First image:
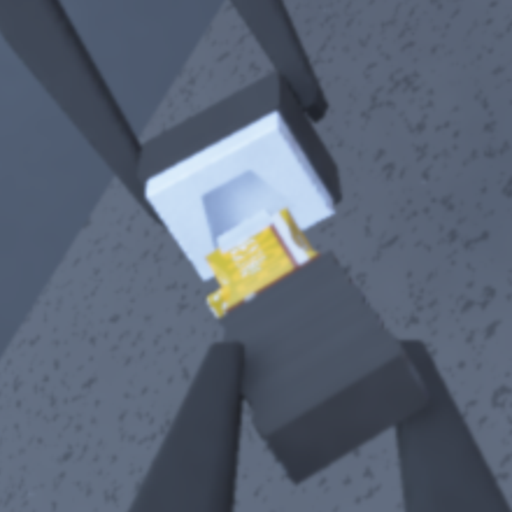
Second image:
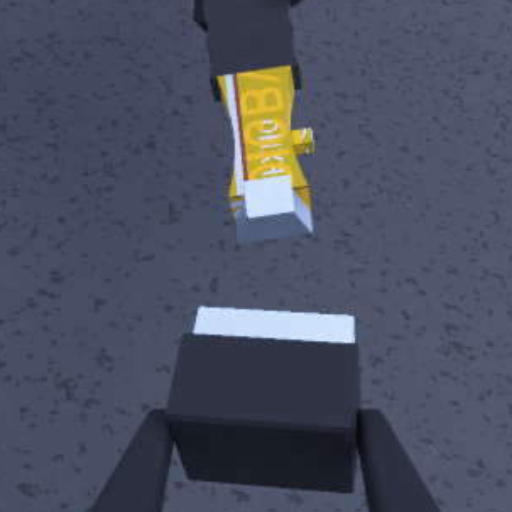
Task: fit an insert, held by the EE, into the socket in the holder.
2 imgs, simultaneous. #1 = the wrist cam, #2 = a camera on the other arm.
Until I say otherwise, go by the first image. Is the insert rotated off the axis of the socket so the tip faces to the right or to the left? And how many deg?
7 degrees left

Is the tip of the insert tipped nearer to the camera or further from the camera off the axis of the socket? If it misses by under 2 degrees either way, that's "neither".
further

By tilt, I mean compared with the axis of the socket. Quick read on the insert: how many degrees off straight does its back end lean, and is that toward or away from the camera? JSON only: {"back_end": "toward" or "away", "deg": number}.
{"back_end": "toward", "deg": 13}

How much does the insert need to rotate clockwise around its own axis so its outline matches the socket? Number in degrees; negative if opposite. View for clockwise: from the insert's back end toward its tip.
-1

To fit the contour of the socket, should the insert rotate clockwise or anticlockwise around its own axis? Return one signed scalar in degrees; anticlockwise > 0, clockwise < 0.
1

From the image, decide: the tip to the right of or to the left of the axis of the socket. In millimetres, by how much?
2.4 mm right

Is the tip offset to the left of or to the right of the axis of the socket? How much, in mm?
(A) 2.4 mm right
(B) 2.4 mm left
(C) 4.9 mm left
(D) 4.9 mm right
A

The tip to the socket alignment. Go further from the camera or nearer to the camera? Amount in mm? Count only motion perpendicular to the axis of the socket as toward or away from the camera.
4.8 mm further
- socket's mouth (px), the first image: (240, 205)
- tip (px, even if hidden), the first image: (254, 245)
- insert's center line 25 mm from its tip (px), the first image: (275, 285)
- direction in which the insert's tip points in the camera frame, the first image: [-0.16, -0.21, 0.96]
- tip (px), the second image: (273, 226)
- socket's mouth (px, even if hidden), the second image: (280, 342)
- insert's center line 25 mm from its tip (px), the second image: (261, 126)
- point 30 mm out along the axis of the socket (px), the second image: (299, 218)
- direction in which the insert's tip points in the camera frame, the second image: [0.10, 0.87, -0.48]
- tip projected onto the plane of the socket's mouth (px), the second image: (255, 332)
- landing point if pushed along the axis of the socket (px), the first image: (253, 181)
